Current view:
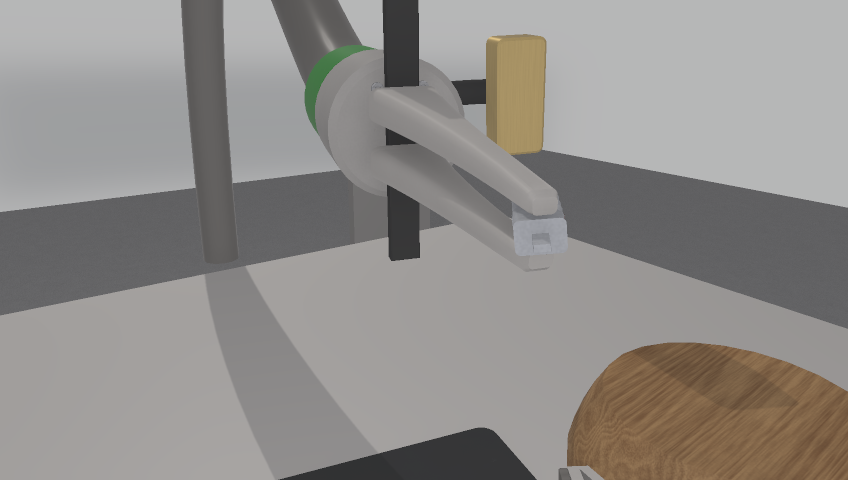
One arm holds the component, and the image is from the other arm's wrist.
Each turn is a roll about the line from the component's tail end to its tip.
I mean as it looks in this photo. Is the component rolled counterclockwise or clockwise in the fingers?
counterclockwise

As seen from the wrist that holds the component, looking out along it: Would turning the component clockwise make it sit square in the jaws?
no
